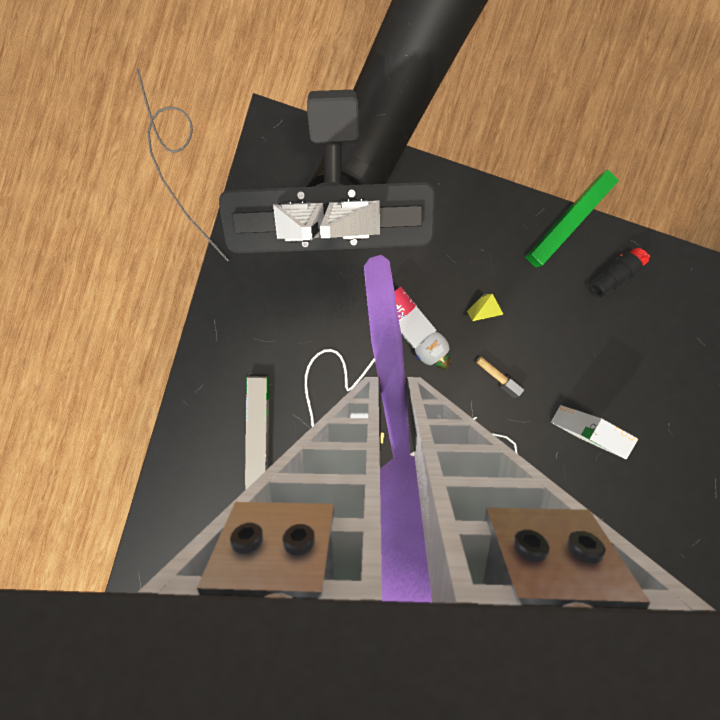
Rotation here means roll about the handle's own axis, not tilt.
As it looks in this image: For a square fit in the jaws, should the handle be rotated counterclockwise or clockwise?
Clockwise
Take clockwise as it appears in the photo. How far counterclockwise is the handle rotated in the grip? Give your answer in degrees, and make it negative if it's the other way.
16
